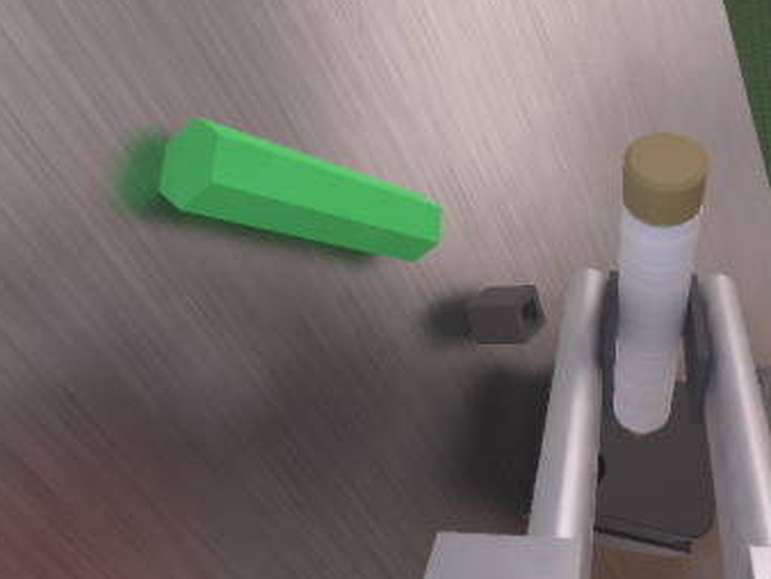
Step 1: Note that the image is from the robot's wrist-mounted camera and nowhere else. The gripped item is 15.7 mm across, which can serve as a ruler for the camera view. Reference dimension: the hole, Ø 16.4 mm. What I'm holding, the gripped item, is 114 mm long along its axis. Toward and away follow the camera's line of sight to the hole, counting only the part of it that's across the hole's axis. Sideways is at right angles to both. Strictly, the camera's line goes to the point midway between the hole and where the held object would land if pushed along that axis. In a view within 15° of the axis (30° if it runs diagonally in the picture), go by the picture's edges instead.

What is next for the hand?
Tilt the gripped item's tail end 21° down in the image and 5° farther from the camera, pivoting on its leading end. Shift the gripped item 1 mm up in the image and 1 mm farther from the camera. Then guide it straight in.
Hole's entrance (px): (584, 466)
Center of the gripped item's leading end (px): (638, 437)
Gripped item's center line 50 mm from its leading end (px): (647, 346)

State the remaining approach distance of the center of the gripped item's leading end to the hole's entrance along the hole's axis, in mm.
Hard to tell at this size: roughly 54 to 84 mm. A closer look would settle it.
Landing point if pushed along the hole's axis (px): (583, 469)
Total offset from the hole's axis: 1 mm
